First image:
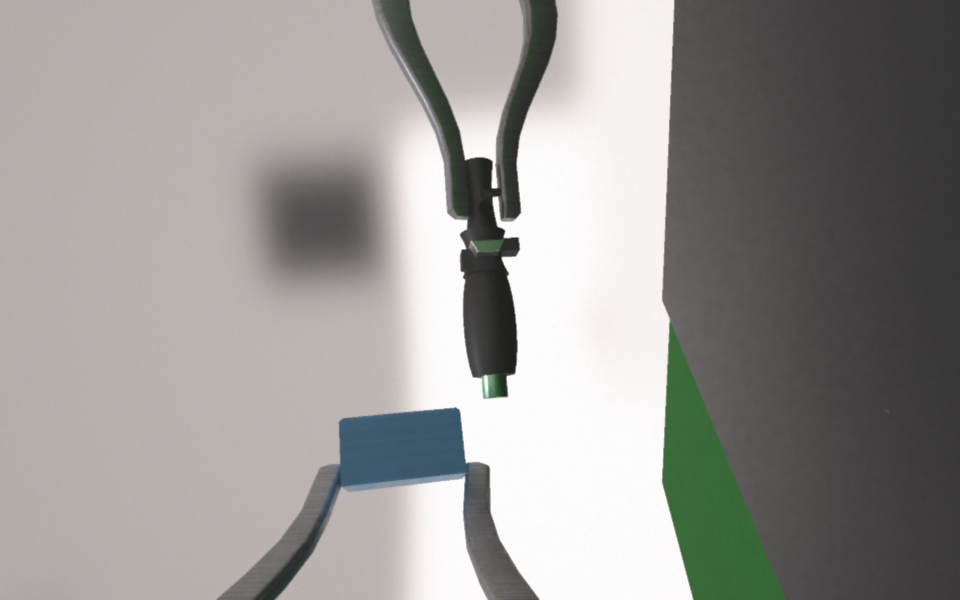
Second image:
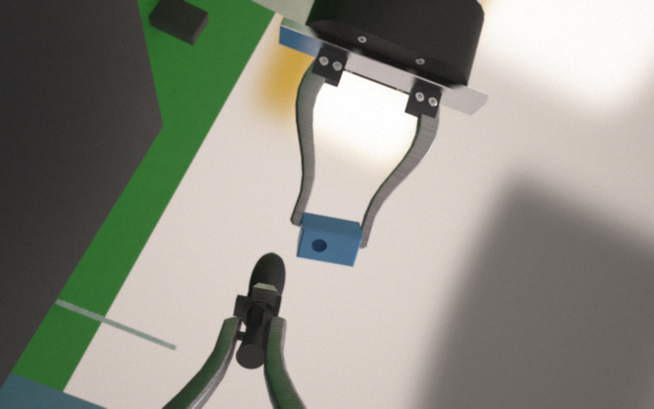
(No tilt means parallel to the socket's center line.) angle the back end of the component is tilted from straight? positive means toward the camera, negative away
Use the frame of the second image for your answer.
+9°
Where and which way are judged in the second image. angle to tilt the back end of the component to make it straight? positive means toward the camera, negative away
-9°
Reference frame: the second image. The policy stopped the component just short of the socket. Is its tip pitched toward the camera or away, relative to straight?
Its tip is pitched away from the camera.
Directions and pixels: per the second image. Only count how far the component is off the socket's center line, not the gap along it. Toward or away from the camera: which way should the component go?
Toward the camera
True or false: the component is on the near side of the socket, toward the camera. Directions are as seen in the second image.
False
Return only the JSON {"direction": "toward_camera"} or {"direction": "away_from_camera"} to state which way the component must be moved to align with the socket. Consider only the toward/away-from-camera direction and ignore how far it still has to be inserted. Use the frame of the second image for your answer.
{"direction": "toward_camera"}
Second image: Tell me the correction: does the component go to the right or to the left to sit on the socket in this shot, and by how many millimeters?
To the right, 22.2 millimeters
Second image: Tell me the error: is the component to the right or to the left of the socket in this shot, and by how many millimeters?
To the left, 22.2 millimeters
